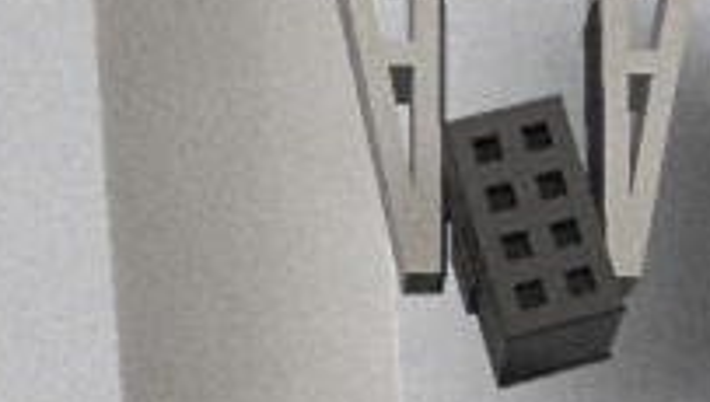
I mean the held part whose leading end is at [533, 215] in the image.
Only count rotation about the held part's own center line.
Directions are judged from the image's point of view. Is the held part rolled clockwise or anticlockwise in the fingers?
Anticlockwise
